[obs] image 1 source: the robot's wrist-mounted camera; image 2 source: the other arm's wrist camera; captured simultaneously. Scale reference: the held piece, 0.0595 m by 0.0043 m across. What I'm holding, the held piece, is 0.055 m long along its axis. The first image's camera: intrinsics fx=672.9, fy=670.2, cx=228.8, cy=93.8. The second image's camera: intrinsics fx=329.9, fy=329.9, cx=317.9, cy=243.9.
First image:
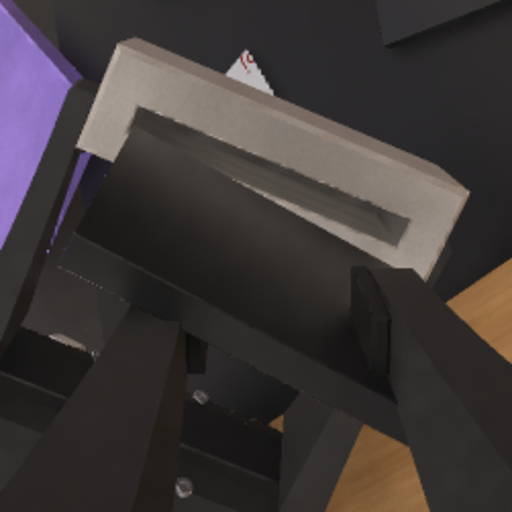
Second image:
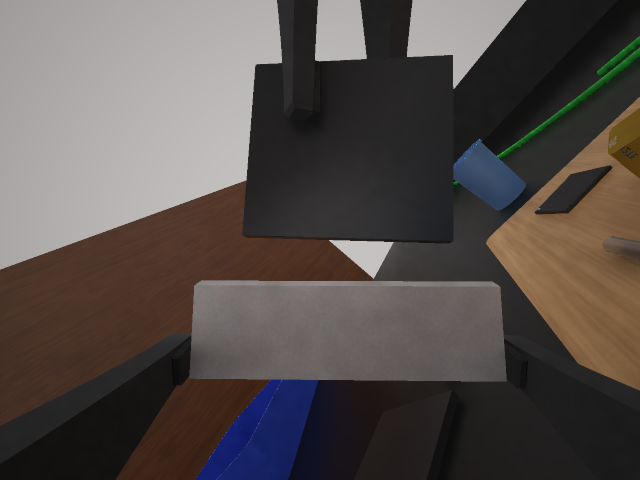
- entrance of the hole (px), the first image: x=269, y=178
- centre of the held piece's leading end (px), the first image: x=265, y=209
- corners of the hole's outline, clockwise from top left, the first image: x=138, y=106, x=410, y=220, x=397, y=248, x=126, y=134
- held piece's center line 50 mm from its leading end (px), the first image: x=298, y=350
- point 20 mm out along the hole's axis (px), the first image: x=274, y=207
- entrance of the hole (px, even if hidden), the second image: x=342, y=281
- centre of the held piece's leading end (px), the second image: x=343, y=239
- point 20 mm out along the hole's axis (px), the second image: x=342, y=215
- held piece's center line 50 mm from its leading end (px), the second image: x=349, y=78
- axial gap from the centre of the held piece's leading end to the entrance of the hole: 12 mm
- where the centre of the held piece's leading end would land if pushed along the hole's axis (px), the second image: x=343, y=281
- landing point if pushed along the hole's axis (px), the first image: x=263, y=191

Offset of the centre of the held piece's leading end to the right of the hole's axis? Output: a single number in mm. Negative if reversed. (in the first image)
-2

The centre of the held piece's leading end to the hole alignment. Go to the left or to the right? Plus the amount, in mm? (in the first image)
right, 2 mm

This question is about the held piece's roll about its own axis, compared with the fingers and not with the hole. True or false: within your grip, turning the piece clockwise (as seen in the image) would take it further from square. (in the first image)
True

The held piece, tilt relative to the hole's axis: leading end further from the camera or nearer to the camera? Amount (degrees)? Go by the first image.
nearer, 2°

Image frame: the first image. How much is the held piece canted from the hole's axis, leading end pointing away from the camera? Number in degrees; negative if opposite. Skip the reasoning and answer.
-2

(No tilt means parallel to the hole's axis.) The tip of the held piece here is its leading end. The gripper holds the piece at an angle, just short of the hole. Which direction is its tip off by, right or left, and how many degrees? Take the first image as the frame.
Left, 2 degrees

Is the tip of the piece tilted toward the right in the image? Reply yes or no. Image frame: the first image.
no

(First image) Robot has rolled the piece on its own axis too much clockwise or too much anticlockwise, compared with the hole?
clockwise

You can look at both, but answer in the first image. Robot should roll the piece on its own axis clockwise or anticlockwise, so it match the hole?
anticlockwise

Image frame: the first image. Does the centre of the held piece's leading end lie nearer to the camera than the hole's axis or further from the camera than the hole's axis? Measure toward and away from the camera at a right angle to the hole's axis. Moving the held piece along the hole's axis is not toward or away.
further

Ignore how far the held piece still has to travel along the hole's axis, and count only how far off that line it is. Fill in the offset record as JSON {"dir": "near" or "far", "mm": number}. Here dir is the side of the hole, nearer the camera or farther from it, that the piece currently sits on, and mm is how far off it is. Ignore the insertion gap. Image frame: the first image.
{"dir": "far", "mm": 3}
